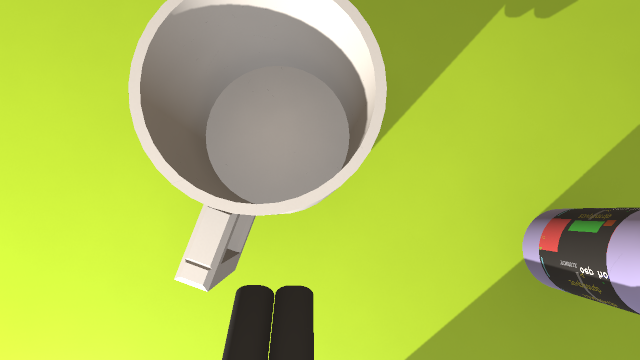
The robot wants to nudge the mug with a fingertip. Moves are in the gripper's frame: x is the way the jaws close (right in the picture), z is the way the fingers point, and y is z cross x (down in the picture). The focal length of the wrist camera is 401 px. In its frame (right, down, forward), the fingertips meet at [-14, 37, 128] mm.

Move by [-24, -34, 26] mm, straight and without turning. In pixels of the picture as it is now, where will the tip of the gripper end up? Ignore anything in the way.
[203, 157]

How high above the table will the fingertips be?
77 mm

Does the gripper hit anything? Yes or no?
Yes
